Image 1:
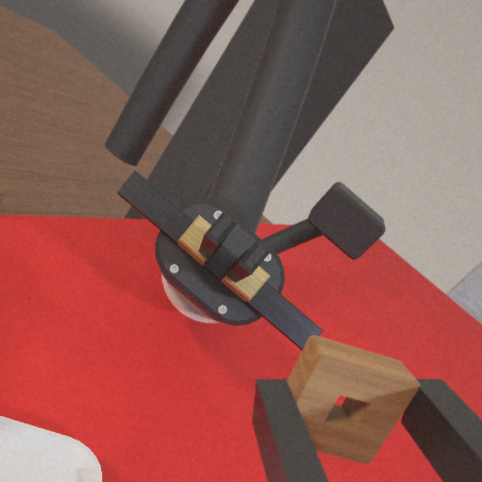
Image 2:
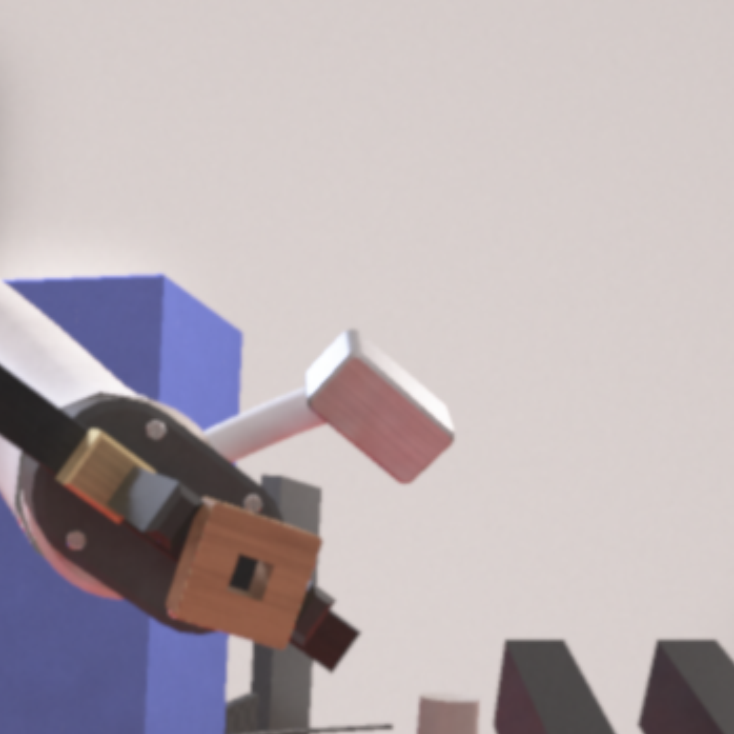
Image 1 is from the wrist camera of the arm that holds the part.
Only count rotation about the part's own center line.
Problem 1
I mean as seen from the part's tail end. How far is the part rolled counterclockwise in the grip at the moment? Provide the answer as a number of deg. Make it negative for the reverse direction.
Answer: -18

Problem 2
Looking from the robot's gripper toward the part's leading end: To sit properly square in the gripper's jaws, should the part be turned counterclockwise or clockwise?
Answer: Counterclockwise

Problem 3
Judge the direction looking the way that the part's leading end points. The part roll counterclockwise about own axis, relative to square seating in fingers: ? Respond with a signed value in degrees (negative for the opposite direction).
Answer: -18

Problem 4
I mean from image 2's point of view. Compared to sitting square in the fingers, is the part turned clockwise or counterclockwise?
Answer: Counterclockwise
